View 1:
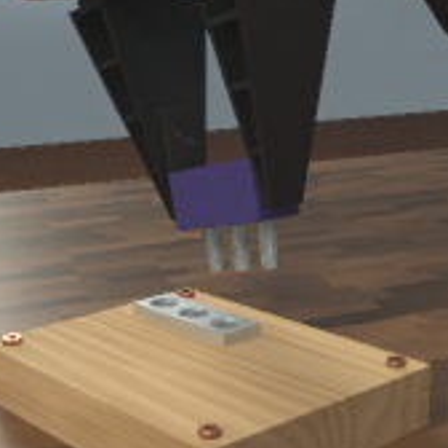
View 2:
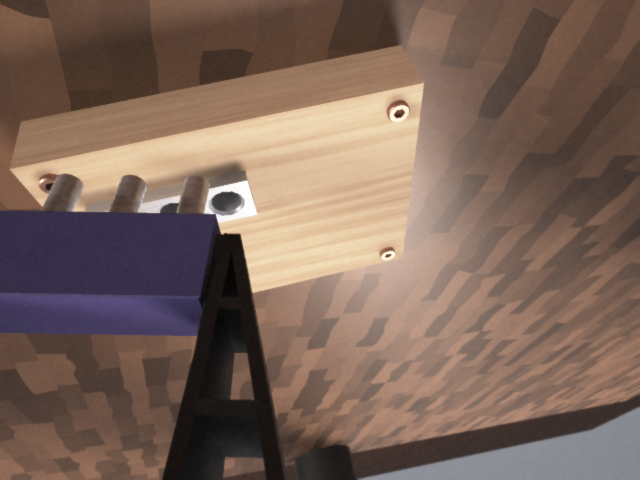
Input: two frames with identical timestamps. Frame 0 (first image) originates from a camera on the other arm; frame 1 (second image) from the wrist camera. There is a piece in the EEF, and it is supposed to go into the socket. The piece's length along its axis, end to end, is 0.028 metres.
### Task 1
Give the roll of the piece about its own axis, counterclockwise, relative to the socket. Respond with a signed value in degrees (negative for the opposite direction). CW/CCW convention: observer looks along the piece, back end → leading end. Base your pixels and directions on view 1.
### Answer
-5

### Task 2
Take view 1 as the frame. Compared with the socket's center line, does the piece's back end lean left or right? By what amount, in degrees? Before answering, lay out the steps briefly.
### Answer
Leading end at (243, 269)
20 mm back along its center line: (231, 193)
If it were straight, that would be at (242, 194)
The difference has a component of 11.1 px left
At about 3.86 px/mm, that's 11.1 / 3.86 = 2.9 mm
Its back end leans asin(2.9 / 20) = 8° that way, so its leading end points right
Answer: left, 8°

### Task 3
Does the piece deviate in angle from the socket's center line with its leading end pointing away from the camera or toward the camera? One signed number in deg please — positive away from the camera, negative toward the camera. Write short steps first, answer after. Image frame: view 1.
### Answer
If it were straight, the piece would be seen about 75° from end-on
It's seen about 85° from end-on
Its back end leans 85 - 75 = 10° away from the camera, so its leading end points toward the camera
Answer: -10

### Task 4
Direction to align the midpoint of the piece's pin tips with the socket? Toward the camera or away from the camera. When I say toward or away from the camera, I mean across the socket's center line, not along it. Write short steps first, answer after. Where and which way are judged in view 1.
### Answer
View 1: leading end at (243, 269), socket at (194, 312)
View 2: leading end at (133, 183), socket at (175, 215)
Let g be the gap along the axis, d the offset away from view 1's camera, and s the offset to the right in view 1
s ≈ 12.8 mm
In view 1 it looks 10.9 mm out along the axis: 0.95 g + 0.3 d - 0.01 s = 10.9
In view 2 it looks -7.3 mm across the axis (right is positive): -0.91 d + 0.42 s = -7.3
Solving: g = 7.2 mm, d = 13.9 mm
Answer: toward
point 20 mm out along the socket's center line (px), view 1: (192, 235)
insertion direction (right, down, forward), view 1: [0.03, 0.95, 0.32]
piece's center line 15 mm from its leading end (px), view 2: (111, 247)
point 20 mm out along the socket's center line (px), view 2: (179, 288)
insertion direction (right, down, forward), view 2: [-0.22, -0.78, 0.58]
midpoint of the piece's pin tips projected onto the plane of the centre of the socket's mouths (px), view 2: (134, 157)
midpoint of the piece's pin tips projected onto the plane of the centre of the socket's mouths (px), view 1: (244, 295)

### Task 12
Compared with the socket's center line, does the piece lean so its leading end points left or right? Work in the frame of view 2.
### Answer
right

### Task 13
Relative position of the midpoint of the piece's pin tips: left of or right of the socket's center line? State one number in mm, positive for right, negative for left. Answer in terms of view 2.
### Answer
-8.1
